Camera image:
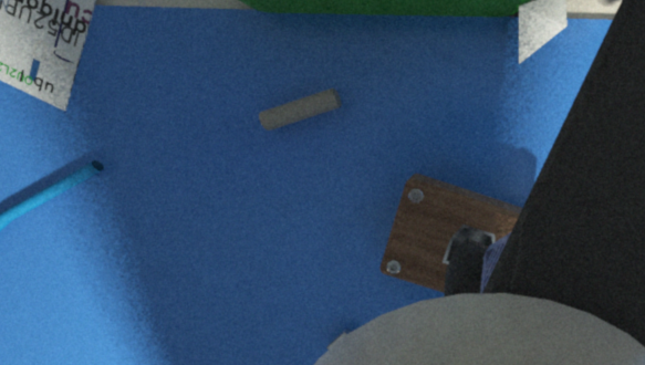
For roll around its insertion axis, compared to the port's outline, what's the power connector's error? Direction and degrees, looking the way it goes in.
Clockwise 5.0°
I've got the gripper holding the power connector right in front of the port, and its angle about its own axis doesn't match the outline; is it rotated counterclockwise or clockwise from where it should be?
It's rotated 5.0° clockwise from where it should be.
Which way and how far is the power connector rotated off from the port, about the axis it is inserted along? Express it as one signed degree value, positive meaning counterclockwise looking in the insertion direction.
-5.0°
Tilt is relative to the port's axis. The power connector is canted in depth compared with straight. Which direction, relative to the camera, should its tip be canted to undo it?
Away from the camera
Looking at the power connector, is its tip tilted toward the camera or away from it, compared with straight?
toward
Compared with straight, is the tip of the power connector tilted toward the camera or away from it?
The tip is tilted 4.1° toward the camera.
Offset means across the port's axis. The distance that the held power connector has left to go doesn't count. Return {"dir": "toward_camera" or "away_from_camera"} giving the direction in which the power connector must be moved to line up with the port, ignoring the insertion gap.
{"dir": "toward_camera"}
